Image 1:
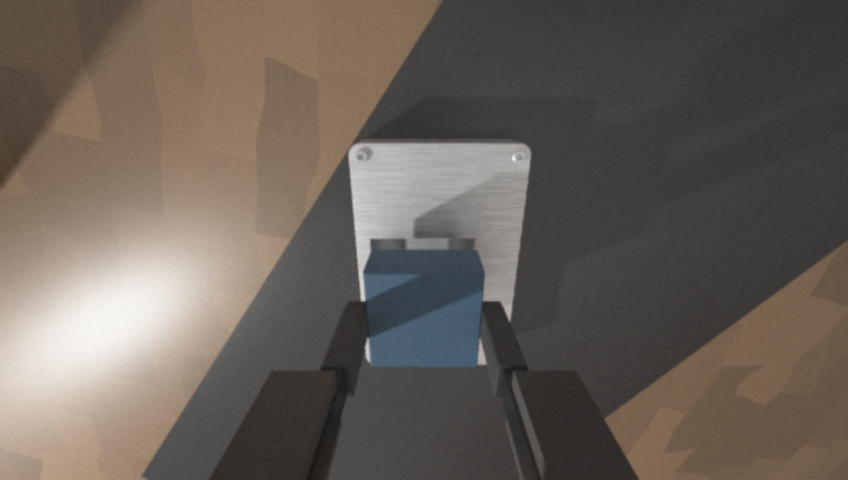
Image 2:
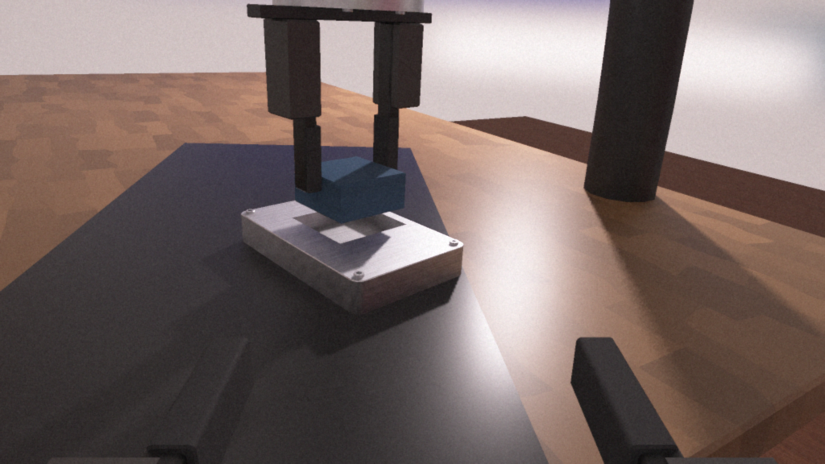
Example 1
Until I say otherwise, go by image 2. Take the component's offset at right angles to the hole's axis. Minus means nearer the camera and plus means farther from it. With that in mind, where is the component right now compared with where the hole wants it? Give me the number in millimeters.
-1.5 mm
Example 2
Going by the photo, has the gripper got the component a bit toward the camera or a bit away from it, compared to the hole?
A bit toward the camera, 1.5 mm.
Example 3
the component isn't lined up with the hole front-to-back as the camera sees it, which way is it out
forward, toward the camera
